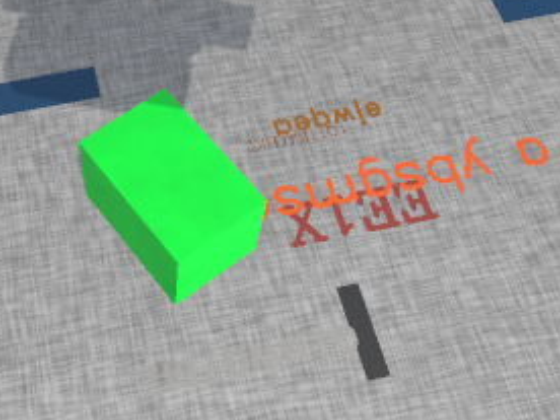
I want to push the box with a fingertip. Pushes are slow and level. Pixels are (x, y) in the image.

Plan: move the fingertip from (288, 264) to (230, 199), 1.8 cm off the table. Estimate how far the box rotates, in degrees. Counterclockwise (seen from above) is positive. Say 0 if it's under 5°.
24
